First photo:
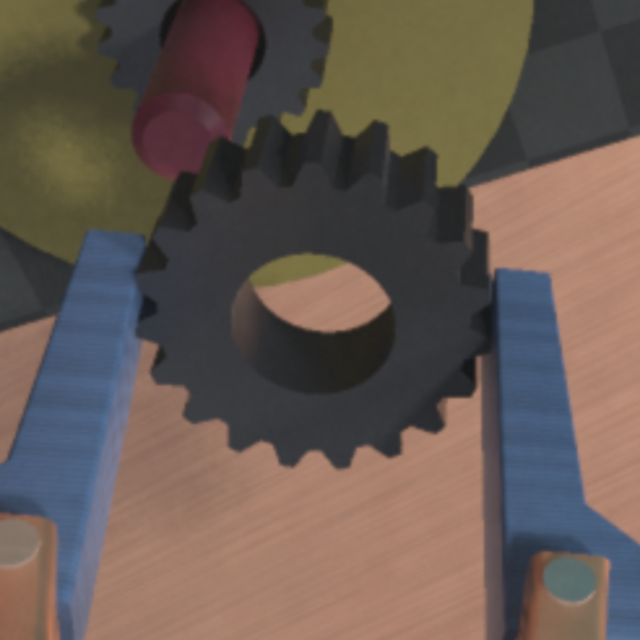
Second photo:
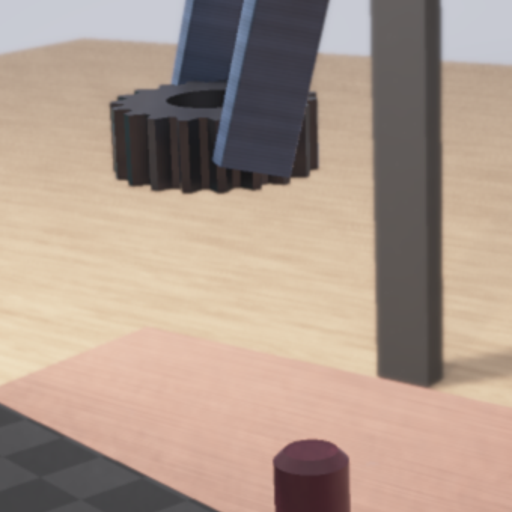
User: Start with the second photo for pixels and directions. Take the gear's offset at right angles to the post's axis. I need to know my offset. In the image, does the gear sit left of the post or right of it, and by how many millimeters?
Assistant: Left of it, 14.3 mm
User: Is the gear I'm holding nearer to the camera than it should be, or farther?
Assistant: It's farther than it should be.
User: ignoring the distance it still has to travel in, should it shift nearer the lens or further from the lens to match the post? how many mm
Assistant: nearer the lens, 18.7 mm
